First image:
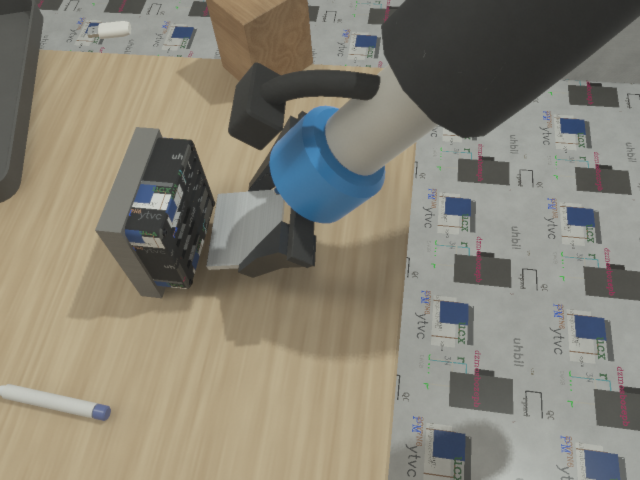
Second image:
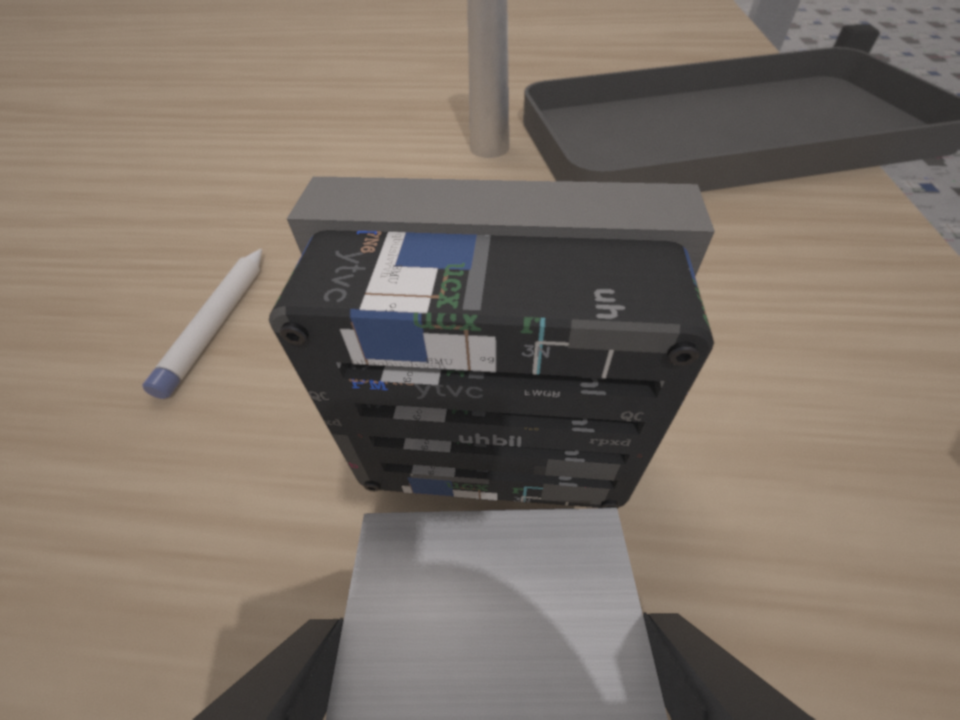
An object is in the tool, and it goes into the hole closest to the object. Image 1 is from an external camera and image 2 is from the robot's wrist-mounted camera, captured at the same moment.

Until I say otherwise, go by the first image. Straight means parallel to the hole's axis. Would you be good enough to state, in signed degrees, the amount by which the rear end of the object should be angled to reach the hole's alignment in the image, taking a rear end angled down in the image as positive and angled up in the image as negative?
+9°

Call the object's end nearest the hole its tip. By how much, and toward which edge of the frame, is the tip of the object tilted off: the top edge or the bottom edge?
9° toward the bottom edge

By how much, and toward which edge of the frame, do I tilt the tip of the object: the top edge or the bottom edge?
9° toward the top edge

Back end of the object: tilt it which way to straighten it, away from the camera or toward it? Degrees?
Away from the camera, 3°

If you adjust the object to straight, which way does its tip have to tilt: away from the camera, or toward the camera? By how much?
Toward the camera, 3 degrees

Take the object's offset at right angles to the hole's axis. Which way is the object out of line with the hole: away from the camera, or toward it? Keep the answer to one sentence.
It is out of line toward the camera.

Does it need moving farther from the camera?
Yes.

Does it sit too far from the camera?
No.
